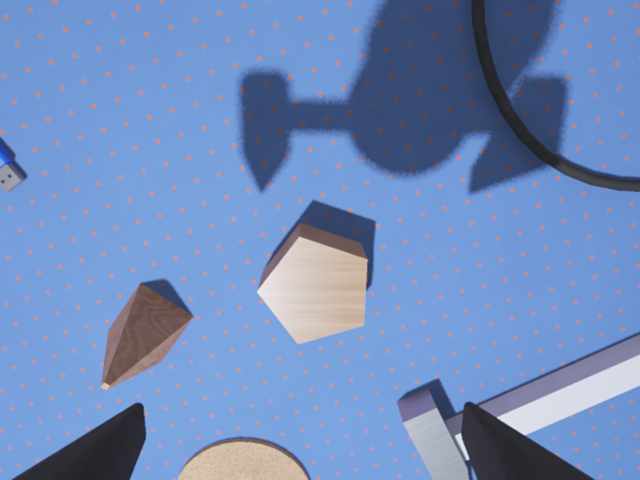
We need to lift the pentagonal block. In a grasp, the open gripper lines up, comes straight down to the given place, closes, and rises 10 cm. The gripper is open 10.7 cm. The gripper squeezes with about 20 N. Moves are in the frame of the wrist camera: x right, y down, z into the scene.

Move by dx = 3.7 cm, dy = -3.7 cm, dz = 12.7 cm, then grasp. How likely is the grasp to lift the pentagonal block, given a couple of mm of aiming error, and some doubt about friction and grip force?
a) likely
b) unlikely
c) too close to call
b
